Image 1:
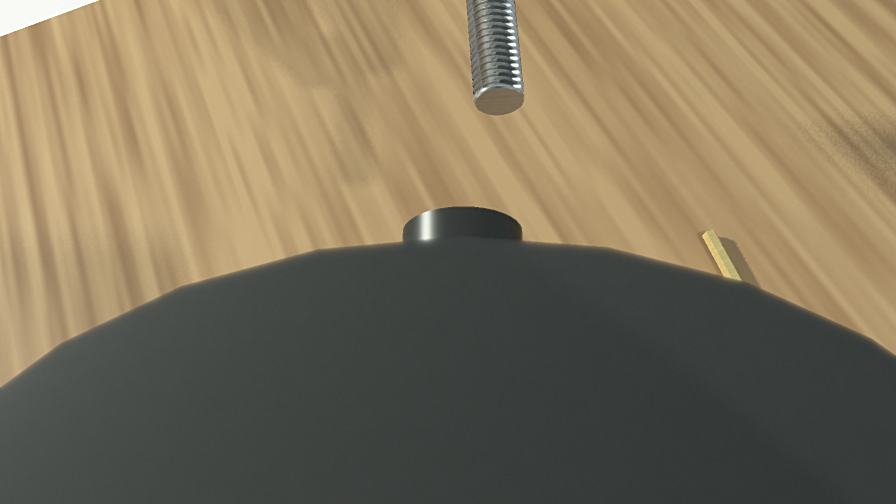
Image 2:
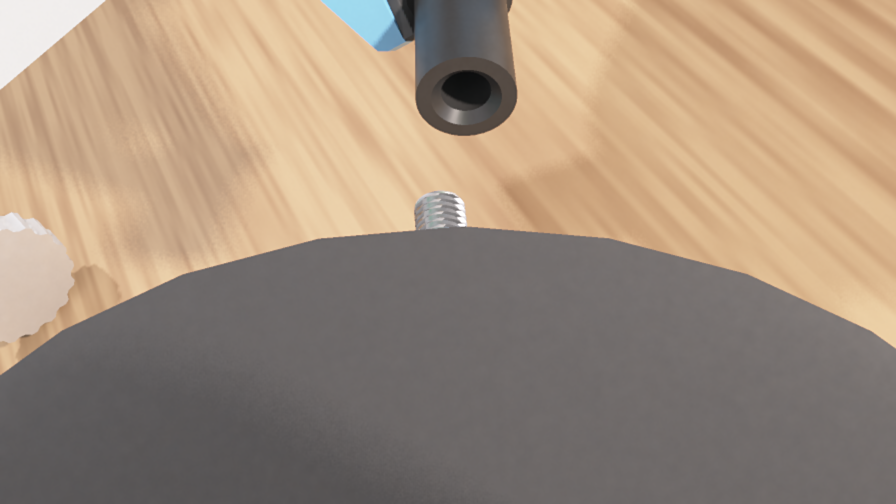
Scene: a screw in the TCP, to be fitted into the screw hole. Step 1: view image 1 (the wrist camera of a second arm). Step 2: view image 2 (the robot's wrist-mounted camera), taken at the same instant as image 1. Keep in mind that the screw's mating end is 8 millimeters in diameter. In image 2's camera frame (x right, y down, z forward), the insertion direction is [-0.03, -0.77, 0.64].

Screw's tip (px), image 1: (499, 101)
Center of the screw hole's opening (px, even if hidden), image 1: (462, 233)
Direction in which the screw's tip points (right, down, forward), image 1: [0.05, 0.91, -0.42]
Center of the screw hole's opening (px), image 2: (466, 98)
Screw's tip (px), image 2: (439, 207)
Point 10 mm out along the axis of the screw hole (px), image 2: (469, 139)
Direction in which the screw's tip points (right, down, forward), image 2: [-0.08, -0.76, 0.64]
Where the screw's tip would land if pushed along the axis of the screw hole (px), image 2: (436, 111)
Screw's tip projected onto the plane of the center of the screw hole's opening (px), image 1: (503, 232)
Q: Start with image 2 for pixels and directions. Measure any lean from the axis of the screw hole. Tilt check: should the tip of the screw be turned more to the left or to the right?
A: right
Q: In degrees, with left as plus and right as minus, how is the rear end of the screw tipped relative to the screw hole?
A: -3.0°
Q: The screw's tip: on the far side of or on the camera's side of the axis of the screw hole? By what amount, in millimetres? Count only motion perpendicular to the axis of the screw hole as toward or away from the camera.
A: Far side, 2.6 mm
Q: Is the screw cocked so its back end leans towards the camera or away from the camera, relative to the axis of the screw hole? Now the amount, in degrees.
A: Towards, 0.5 degrees
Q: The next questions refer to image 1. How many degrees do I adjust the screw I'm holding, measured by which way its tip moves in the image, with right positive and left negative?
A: -2.8°
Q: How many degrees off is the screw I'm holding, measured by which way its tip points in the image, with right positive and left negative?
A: 2.8°
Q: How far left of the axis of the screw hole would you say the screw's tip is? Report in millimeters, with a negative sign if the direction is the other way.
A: -5.8
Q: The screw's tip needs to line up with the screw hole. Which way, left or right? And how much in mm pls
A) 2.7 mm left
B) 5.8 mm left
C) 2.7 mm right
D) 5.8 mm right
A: B
